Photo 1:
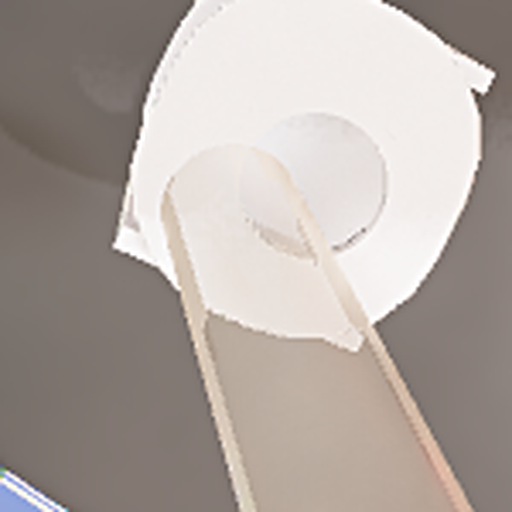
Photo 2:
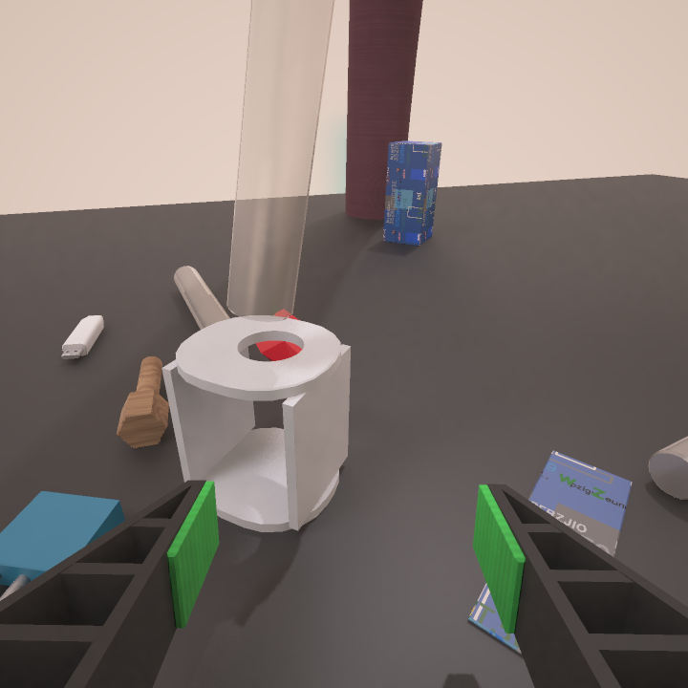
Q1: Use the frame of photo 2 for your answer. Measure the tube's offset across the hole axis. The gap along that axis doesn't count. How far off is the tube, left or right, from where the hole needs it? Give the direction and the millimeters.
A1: 2 mm left
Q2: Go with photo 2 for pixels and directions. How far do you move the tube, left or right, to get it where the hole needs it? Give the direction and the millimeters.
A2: 2 mm right
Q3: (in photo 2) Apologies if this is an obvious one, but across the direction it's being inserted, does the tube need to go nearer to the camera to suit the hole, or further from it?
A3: further
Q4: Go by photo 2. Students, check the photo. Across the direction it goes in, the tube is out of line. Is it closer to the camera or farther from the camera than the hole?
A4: Closer
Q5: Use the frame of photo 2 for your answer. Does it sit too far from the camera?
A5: No.
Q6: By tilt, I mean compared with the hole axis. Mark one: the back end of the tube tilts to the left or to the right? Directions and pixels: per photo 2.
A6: right
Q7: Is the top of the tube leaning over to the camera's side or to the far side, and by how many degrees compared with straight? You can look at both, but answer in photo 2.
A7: To the far side, 5 degrees.
